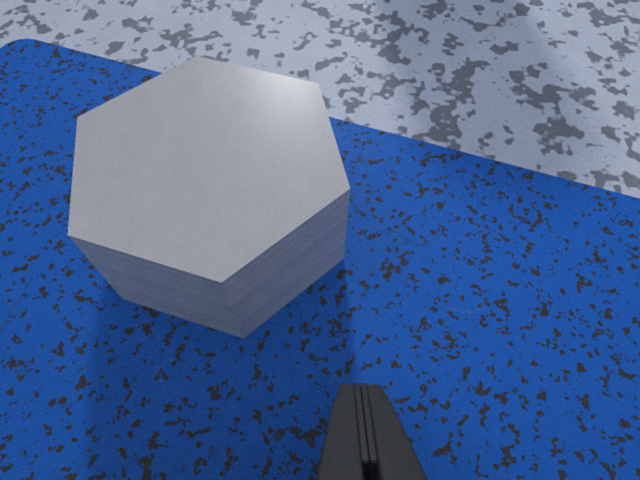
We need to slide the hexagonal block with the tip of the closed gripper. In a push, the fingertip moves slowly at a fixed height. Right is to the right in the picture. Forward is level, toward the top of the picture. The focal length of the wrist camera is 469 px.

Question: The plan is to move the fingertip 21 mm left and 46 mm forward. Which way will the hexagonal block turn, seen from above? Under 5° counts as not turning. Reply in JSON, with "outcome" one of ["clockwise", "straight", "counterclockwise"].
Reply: {"outcome": "counterclockwise"}

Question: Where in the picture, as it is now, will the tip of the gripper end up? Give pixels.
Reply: (281, 236)

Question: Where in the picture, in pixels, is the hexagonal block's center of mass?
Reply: (219, 192)
